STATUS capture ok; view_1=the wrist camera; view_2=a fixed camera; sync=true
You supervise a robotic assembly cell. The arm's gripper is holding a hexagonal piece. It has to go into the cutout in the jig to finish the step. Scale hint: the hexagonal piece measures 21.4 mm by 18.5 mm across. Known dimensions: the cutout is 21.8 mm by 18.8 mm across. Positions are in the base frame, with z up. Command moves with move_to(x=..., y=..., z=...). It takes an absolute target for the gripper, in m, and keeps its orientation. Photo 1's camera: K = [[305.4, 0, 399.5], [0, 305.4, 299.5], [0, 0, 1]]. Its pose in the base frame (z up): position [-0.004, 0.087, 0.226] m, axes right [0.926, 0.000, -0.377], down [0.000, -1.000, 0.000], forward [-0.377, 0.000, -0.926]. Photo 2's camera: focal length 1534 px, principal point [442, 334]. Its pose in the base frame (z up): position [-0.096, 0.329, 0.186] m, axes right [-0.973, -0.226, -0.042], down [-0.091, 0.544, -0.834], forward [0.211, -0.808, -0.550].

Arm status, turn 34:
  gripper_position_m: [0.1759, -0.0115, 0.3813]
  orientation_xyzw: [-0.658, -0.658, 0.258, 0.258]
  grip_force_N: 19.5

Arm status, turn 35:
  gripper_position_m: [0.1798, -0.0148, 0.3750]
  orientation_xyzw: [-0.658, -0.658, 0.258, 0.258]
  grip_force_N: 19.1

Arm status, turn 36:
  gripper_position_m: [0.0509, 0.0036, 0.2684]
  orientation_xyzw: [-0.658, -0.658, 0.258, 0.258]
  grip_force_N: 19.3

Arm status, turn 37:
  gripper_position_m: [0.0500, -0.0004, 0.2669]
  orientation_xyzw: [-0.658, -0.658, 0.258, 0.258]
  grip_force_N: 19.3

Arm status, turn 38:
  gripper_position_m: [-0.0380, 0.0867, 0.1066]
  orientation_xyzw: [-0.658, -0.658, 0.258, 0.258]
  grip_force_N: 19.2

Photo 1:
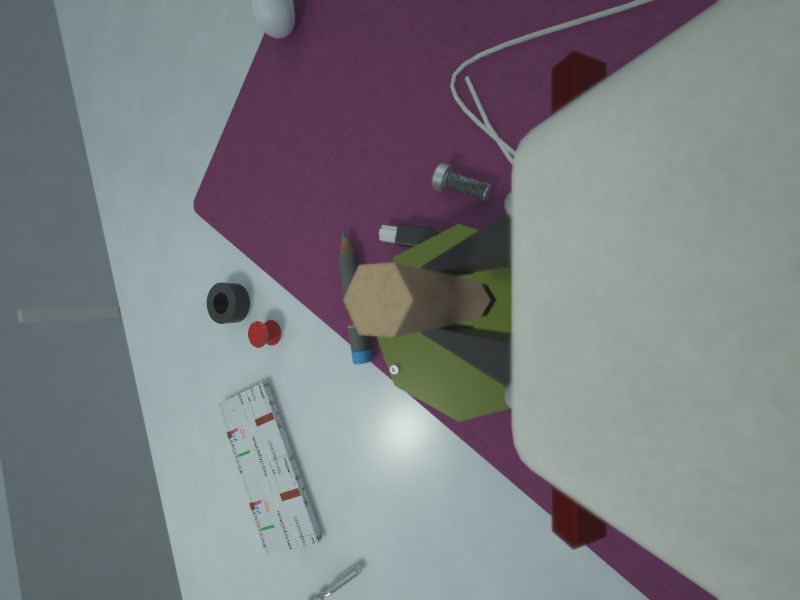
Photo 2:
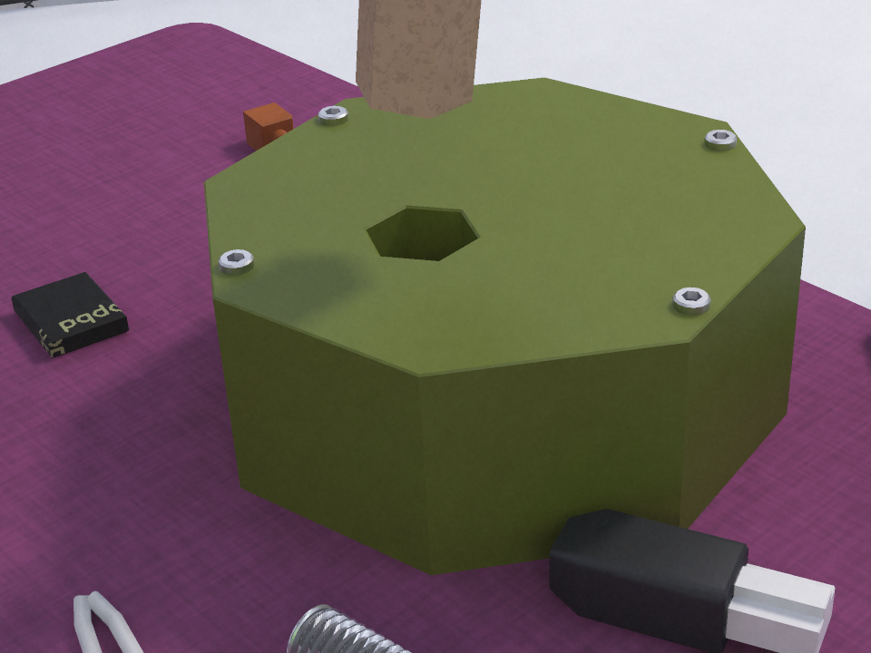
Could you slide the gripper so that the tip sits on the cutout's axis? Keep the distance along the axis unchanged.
move_to(x=-0.0380, y=0.0867, z=0.1066)

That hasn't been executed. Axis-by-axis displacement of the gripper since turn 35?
[-0.2178, 0.1015, -0.2684]

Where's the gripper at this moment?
[-0.0380, 0.0867, 0.1066]
